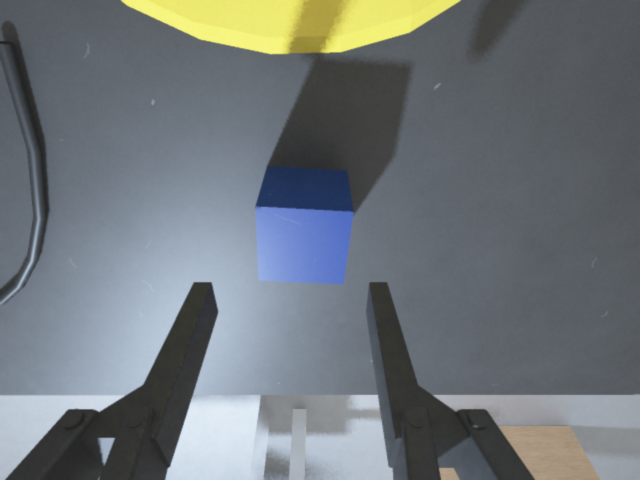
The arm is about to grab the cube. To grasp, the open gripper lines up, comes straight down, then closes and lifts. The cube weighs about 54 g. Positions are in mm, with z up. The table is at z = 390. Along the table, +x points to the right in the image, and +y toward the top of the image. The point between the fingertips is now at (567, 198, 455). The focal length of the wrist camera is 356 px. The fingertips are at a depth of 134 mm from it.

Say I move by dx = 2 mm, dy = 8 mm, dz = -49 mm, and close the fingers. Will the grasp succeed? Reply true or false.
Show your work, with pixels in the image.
Open fingertips: (240, 213) and (361, 213)
Their height above the table: 16 mm
Way in: clear.
The fingers overlap it by 23 mm from their tips.
Width at the pads: 39 mm
Once gripped, the pads press on it head-on.
Weight: about 54 g
Center of mass: (304, 223), 4 mm horizontally from the middle of where it's gripped
The pads can hold that.
Answer: true
